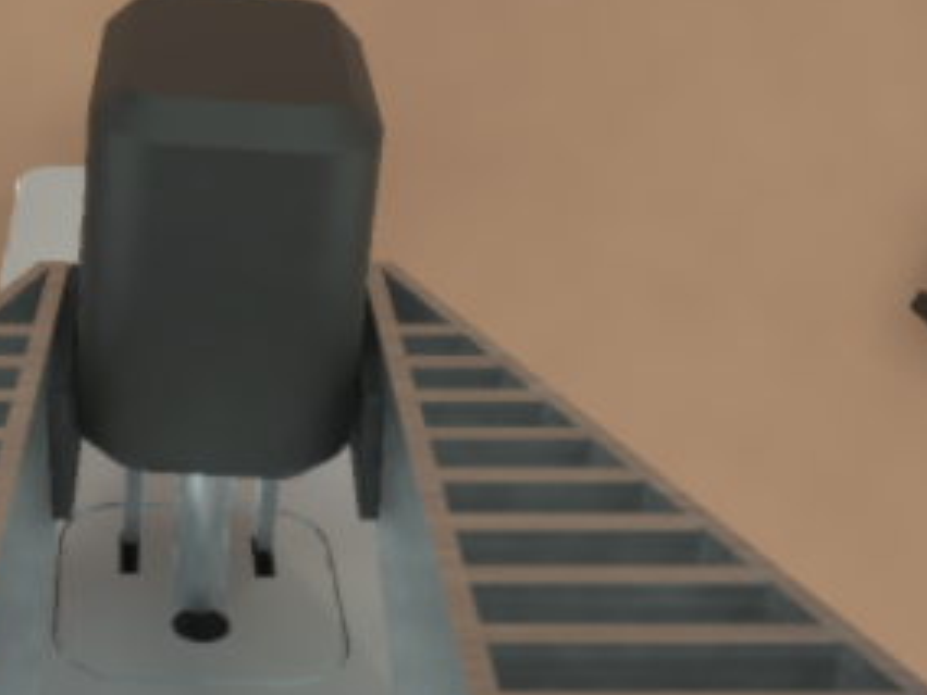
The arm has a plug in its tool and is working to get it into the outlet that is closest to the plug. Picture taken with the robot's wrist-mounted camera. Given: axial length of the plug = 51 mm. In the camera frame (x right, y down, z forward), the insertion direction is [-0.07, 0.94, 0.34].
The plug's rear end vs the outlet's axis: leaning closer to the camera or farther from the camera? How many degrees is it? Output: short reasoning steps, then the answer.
Tip at (197, 561)
50 mm back along its center line: (235, 53)
If it were straight, that would be at (235, 47)
The difference has a component of 6.1 px closer to the camera
At about 3.28 px/mm, that's 6.1 / 3.28 = 1.9 mm
Its rear end leans asin(1.9 / 50) = 2° that way, so its tip points farther from the camera
Answer: closer, 2°

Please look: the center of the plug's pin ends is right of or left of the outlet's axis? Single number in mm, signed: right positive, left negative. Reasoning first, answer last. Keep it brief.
Tip at (197, 561), outlet at (198, 586)
Gap along the axis ≈ 0.5 mm
Pushed straight in, it lands at (196, 566)
Its miss has a component of 3.3 px left
Scale that way ≈ 10.79 px/mm
Offset = 3.3 / 10.79 = 0.3 mm
Answer: -0.3

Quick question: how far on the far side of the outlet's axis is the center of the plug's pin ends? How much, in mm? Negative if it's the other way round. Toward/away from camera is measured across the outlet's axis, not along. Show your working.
Tip at (197, 561), outlet at (198, 586)
Gap along the axis ≈ 0.5 mm
Pushed straight in, it lands at (196, 566)
Its miss has a component of 20.3 px farther from the camera
Scale that way ≈ 6.13 px/mm
Offset = 20.3 / 6.13 = 3.3 mm
Answer: 3.3

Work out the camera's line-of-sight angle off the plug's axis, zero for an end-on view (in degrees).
55°

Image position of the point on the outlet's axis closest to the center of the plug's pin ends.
(198, 581)
